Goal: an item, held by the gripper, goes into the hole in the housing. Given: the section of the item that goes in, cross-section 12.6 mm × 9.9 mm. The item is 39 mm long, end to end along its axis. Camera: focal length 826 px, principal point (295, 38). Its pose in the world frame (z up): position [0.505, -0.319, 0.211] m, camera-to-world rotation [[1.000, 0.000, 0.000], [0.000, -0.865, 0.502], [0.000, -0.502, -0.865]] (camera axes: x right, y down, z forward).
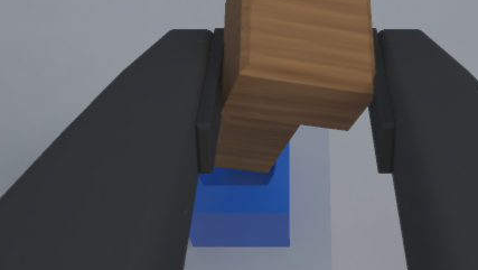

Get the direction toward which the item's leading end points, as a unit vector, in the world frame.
[-0.29, -0.05, -0.95]

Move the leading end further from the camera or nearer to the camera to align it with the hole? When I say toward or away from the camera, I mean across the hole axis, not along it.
further

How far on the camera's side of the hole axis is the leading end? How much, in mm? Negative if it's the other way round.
3.7

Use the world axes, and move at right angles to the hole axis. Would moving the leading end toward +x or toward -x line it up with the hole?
-x

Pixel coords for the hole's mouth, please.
(236, 161)

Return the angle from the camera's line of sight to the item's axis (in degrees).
28.2°

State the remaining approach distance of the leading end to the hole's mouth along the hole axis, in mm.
14.4 mm

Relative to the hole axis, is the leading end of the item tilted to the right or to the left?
left

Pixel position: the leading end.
(237, 149)

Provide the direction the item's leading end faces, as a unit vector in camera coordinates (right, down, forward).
[-0.29, 0.52, 0.80]

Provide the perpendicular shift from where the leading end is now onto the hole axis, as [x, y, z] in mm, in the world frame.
[-1.2, 3.5, 0.0]

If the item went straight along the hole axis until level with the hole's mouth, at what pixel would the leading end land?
(242, 180)

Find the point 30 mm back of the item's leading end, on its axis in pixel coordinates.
(290, 57)

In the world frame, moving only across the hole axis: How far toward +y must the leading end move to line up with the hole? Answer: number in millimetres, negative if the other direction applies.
3.5
